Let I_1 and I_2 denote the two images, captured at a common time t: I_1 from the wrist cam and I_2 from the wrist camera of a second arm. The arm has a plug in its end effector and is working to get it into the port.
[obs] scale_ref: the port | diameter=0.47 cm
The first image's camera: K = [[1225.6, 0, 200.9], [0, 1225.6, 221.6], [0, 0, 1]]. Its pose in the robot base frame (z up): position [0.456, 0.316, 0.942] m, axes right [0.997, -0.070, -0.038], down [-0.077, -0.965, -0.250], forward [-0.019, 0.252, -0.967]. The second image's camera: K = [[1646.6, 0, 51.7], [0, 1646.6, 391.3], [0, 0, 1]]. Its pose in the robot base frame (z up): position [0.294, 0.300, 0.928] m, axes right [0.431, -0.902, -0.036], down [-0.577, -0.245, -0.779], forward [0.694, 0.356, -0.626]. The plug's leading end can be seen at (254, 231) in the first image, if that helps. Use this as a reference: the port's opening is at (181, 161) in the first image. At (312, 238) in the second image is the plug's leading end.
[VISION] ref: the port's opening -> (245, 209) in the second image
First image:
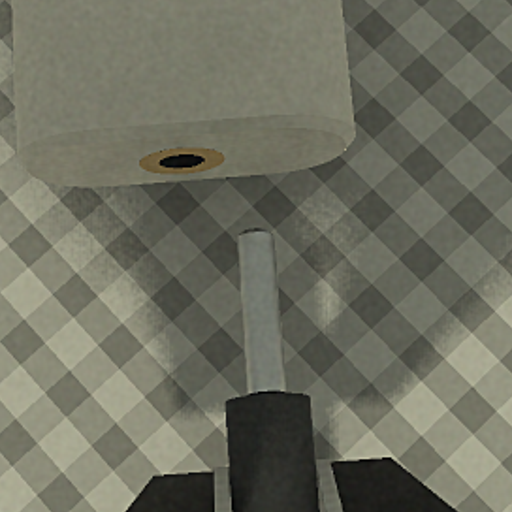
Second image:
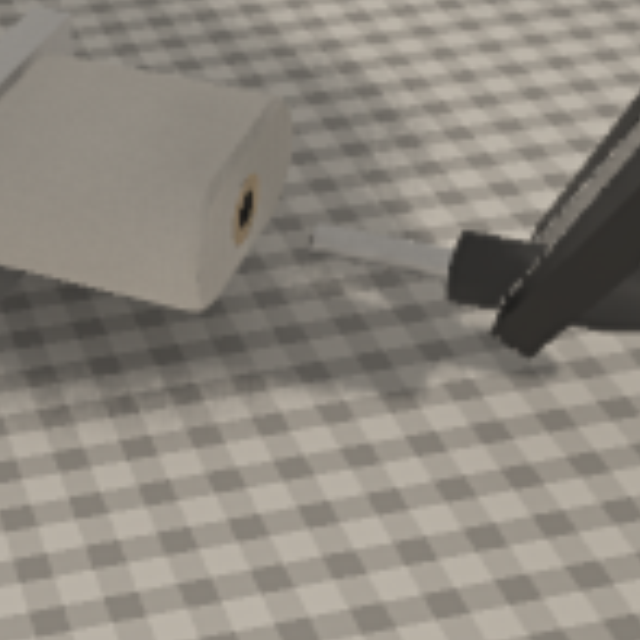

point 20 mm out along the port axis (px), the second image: (410, 245)
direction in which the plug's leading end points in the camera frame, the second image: [-0.90, -0.22, 0.39]
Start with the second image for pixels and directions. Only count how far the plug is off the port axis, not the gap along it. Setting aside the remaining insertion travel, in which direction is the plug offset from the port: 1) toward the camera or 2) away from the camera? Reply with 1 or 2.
2
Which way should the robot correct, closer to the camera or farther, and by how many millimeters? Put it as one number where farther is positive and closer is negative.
-9.7 mm
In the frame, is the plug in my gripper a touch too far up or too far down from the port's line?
down
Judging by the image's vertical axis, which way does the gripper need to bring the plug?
Up
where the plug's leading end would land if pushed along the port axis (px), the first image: (250, 174)
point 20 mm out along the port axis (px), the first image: (195, 354)
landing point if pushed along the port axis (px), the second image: (263, 227)
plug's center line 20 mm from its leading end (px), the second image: (473, 269)
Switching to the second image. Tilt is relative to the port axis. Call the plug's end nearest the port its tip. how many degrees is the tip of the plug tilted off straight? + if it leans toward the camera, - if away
-2°
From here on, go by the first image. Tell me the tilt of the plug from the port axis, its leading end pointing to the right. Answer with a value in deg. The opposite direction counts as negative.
1
